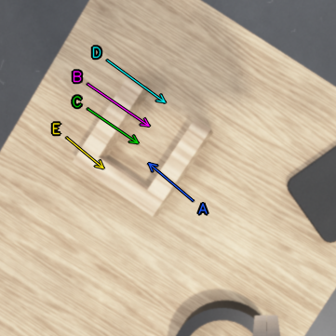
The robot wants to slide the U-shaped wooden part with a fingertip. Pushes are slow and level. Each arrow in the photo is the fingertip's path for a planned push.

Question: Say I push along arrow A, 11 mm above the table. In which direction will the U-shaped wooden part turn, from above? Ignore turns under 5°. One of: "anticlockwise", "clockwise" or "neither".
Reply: neither
